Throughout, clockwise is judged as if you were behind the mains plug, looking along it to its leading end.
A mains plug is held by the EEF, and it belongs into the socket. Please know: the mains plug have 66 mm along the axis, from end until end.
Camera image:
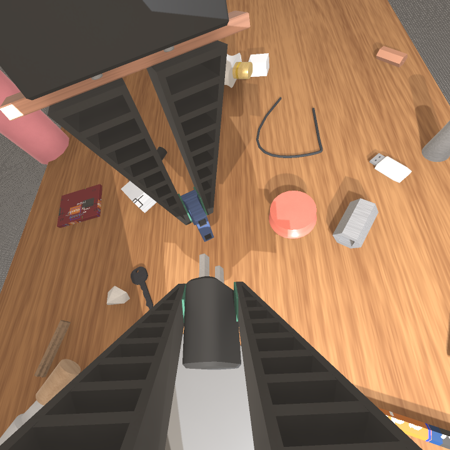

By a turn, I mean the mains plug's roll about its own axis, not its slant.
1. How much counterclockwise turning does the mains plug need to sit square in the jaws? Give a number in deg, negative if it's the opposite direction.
-26
